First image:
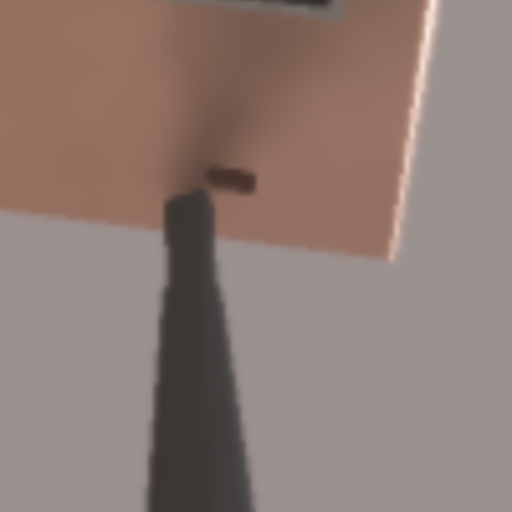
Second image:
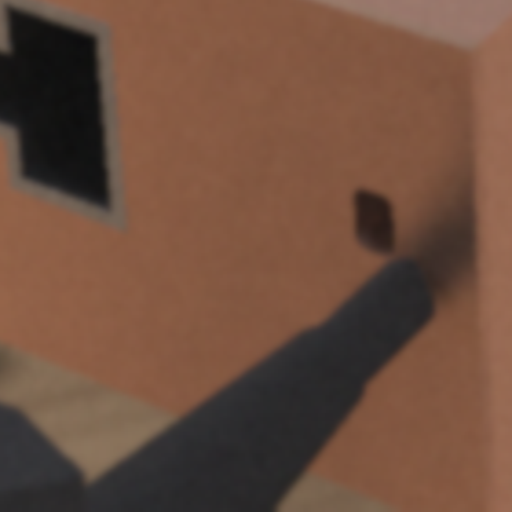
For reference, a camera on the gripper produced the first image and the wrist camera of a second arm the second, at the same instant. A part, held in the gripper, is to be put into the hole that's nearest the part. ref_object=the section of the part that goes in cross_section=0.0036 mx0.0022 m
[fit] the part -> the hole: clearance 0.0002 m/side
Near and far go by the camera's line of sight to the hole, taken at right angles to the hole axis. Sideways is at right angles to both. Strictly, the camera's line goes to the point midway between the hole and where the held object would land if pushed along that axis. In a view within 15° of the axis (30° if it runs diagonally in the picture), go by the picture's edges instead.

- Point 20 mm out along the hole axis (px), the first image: (198, 381)
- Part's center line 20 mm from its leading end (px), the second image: (211, 480)
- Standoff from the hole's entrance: 0.4 mm
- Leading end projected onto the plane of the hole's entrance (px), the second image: (414, 285)
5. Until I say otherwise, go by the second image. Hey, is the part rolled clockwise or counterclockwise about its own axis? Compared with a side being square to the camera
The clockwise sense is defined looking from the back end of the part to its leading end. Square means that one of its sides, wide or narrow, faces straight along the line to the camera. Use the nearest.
Clockwise
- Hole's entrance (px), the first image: (230, 180)
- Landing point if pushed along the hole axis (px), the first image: (189, 198)
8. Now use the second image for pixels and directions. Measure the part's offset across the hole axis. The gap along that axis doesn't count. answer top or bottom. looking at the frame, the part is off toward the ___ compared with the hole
bottom
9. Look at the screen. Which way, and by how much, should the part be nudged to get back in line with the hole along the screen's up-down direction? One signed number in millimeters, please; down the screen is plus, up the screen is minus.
-3.8 mm
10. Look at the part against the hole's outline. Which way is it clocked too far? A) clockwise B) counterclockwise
B
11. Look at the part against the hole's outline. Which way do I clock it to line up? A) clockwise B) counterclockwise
A
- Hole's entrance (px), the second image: (374, 222)
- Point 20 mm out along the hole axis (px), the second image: (138, 449)
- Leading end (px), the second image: (410, 289)
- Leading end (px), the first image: (188, 201)
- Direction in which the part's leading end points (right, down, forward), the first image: [0.03, -0.77, 0.64]
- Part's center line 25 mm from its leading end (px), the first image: (198, 481)
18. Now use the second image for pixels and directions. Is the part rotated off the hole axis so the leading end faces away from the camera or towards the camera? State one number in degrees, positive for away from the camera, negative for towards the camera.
11
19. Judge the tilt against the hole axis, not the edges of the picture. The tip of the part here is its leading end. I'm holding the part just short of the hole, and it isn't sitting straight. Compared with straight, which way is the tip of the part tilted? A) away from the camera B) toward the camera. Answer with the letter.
A
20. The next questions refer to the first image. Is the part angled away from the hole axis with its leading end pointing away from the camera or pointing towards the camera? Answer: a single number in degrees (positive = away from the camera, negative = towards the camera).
-5
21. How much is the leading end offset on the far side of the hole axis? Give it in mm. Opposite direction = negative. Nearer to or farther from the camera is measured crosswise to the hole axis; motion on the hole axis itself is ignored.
2.6
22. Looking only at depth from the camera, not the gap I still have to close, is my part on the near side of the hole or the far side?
It's on the far side.
